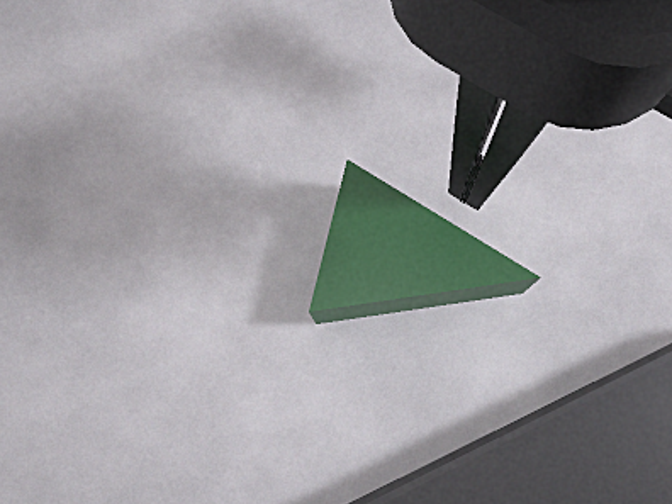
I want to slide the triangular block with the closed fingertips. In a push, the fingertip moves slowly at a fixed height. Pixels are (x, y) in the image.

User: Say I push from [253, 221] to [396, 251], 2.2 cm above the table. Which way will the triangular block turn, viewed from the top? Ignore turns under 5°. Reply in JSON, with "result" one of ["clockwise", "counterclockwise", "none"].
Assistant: {"result": "none"}
